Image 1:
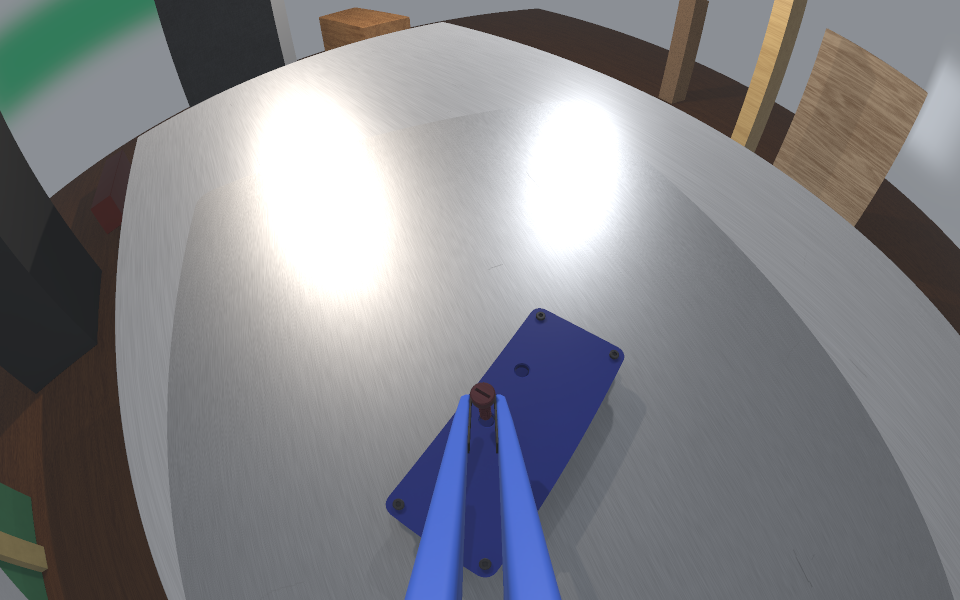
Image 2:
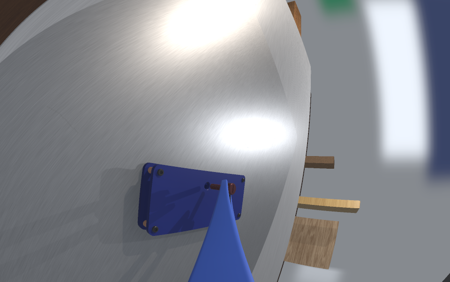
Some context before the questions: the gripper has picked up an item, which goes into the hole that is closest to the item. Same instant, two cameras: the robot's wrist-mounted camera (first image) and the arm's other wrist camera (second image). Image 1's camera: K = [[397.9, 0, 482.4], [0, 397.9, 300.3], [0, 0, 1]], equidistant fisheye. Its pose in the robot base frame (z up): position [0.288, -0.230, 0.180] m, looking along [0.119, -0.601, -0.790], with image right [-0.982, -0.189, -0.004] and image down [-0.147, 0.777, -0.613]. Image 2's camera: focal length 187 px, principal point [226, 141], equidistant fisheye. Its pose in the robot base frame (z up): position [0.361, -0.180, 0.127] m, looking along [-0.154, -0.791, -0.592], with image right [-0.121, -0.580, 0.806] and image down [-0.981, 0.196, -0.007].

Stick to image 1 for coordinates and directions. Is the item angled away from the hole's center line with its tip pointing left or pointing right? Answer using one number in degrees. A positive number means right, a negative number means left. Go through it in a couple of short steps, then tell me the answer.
Tip at [485, 415]
20 mm back along its center line: [482, 396]
If it were straight, that would be at [485, 395]
The difference has a component of 2.9 px left
At about 2.66 px/mm, that's 2.9 / 2.66 = 1.1 mm
Its rear end leans asin(1.1 / 20) = 3° that way, so its tip points right
Final answer: 3
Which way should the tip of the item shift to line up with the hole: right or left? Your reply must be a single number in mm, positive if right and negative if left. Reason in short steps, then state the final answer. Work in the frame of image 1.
Tip at [485, 415], hole at [487, 419]
Gap along the axis ≈ 5.5 mm
Pushed straight in, it lands at [485, 419]
Its miss has a component of 1.4 px left
Scale that way ≈ 2.32 px/mm
Offset = 1.4 / 2.32 = 0.6 mm
Final answer: 0.6
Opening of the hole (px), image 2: [207, 186]
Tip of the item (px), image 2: [211, 186]
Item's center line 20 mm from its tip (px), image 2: [230, 188]
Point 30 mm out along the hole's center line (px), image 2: [235, 191]
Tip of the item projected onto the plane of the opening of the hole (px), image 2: [207, 185]
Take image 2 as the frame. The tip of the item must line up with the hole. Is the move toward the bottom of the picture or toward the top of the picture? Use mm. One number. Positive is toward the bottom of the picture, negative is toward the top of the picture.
0.5
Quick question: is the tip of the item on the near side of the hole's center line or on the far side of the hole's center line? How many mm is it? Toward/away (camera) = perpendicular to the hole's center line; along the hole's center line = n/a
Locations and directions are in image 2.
Near side, 0.4 mm
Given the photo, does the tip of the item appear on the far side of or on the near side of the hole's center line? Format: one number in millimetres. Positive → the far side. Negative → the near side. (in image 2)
-0.4
